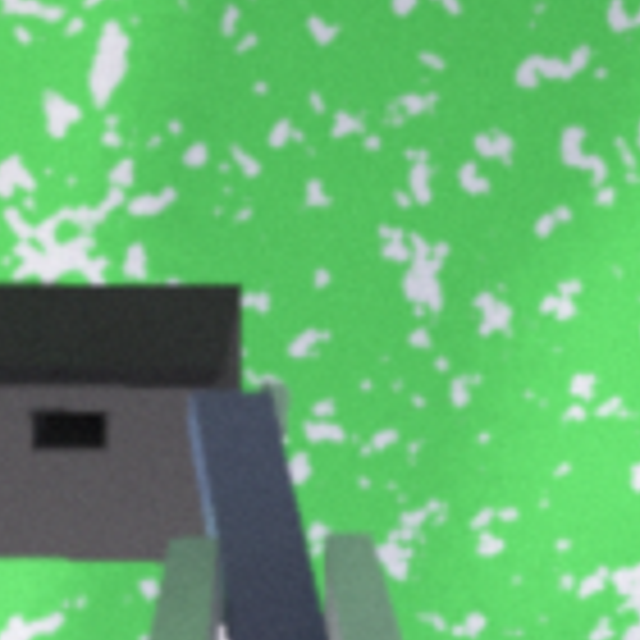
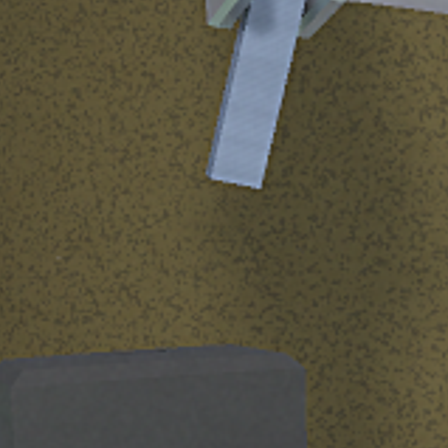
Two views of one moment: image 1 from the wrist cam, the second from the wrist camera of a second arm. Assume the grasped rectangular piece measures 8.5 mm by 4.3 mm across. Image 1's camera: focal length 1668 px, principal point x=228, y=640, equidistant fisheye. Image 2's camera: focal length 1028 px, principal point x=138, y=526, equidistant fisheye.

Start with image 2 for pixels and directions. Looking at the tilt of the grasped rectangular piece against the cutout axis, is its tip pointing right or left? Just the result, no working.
left

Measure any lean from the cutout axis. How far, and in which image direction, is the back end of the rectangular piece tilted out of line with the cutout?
15° to the right

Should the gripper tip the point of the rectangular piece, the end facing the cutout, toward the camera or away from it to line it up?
Toward the camera

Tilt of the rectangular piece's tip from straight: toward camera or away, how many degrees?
Away, 13°

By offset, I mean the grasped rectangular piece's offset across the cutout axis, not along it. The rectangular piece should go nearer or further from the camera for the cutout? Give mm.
Nearer, 19.8 mm.

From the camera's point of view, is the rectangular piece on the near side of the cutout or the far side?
The far side.

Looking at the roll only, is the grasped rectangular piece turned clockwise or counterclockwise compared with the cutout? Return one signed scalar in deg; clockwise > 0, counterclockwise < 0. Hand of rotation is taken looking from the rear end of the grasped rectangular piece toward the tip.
+5

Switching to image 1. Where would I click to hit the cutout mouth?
x=69, y=430

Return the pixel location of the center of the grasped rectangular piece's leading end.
x=229, y=406

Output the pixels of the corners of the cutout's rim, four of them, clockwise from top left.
x=30, y=409, x=106, y=410, x=108, y=451, x=32, y=449

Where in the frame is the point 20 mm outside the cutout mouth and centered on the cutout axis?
x=43, y=498

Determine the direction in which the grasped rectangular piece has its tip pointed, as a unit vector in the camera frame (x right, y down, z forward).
[-0.12, -0.72, 0.68]

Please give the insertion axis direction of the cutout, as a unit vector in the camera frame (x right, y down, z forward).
[0.06, -0.50, 0.87]

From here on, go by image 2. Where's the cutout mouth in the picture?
x=132, y=352

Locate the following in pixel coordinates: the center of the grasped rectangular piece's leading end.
x=232, y=181

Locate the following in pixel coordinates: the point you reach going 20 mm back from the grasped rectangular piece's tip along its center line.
x=260, y=65

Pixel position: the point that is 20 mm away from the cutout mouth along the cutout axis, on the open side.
x=125, y=218

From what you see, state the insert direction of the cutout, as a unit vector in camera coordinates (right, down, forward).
[0.05, 0.97, 0.24]

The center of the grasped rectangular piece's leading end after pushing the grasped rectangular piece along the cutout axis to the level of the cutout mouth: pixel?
x=239, y=340

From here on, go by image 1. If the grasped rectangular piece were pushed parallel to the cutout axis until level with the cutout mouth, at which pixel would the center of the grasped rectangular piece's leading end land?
x=244, y=324

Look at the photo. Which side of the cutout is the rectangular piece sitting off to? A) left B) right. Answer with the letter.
B

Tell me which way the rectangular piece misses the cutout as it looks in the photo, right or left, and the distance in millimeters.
Right, 16.8 millimeters
